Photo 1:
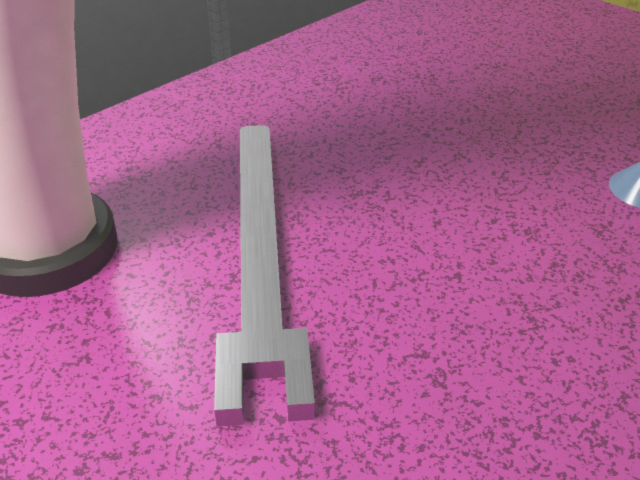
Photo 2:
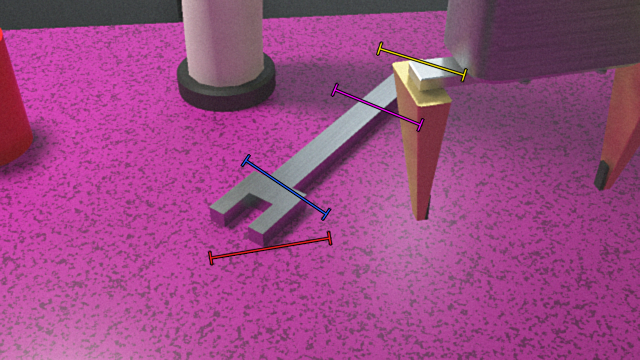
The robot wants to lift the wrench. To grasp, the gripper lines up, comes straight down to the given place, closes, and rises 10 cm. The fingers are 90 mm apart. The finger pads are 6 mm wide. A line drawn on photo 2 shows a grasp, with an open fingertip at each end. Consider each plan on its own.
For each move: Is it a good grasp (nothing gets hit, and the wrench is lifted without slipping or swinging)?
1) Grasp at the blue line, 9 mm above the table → No.
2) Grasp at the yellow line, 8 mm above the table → No.
